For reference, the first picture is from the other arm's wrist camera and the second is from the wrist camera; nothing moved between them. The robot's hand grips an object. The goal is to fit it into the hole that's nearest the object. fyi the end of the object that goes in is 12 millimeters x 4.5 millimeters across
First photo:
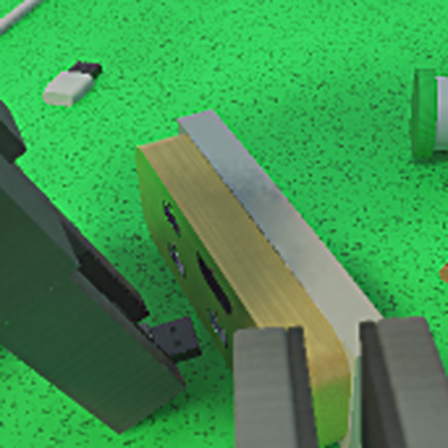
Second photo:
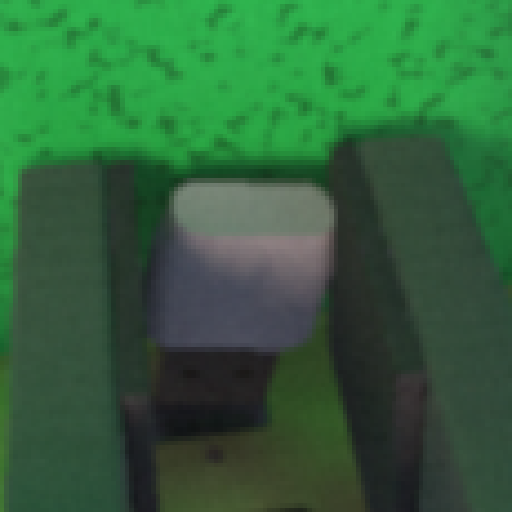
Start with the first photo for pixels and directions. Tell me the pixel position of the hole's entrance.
(217, 327)

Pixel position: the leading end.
(196, 335)

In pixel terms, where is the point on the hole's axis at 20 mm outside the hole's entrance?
(151, 350)

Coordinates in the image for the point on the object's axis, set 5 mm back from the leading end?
(179, 340)

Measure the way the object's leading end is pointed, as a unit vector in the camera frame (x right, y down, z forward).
[0.95, -0.30, 0.07]

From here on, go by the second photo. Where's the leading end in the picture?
(207, 386)

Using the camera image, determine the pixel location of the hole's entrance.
(206, 411)

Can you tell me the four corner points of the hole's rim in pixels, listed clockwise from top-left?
(147, 399), (258, 384), (266, 424), (154, 440)

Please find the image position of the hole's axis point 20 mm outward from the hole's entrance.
(207, 328)

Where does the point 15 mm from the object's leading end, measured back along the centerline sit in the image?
(229, 302)

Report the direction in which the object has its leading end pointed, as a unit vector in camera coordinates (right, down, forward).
[-0.11, 0.60, 0.80]

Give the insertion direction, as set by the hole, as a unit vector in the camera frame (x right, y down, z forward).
[0.04, 0.48, 0.88]

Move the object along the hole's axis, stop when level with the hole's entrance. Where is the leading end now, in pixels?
(207, 412)

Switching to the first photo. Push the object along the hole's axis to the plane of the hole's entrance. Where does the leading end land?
(217, 327)

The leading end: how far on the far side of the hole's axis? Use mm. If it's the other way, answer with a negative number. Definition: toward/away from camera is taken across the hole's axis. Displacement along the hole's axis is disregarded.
0.0

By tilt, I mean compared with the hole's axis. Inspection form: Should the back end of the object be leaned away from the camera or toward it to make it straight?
The back end should be leaned 12° toward the camera.

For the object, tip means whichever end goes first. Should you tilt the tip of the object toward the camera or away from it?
away

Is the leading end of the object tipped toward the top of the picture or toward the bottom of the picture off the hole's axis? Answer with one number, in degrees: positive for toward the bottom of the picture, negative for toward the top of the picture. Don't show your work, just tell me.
2
